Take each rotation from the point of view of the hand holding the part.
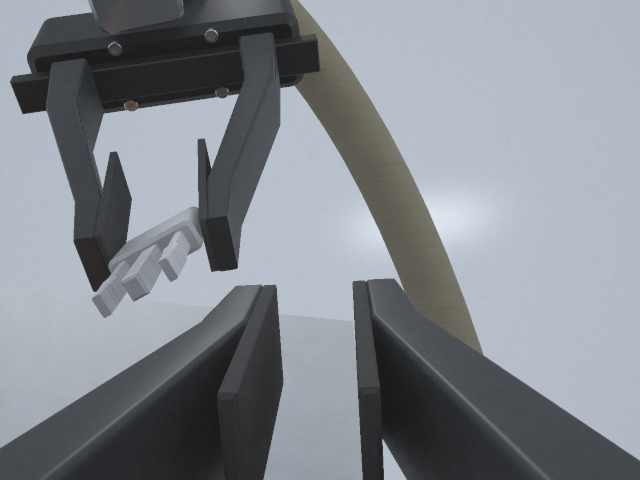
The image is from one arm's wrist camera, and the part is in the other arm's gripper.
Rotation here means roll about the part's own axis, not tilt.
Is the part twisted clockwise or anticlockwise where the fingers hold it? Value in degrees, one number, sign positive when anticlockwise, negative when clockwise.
-20
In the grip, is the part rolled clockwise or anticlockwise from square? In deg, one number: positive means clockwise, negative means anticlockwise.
+20
